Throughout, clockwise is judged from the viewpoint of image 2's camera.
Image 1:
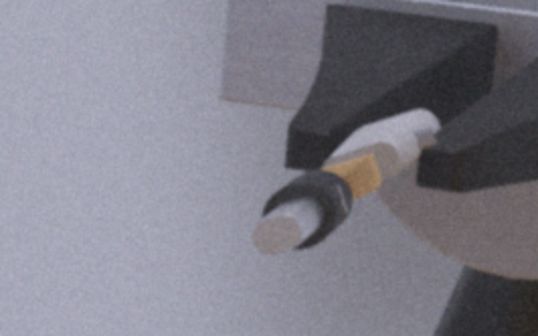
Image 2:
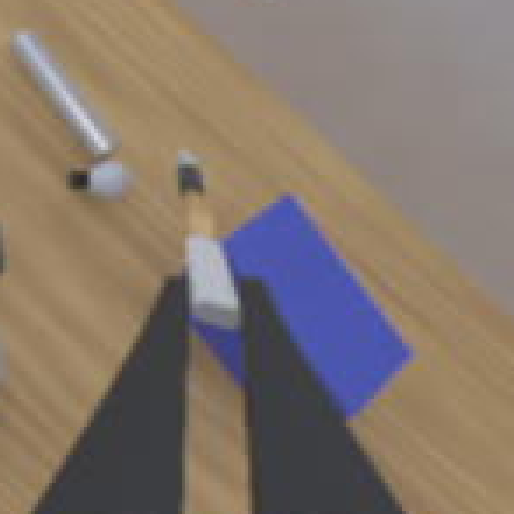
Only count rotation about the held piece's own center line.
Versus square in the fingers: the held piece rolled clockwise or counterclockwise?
clockwise
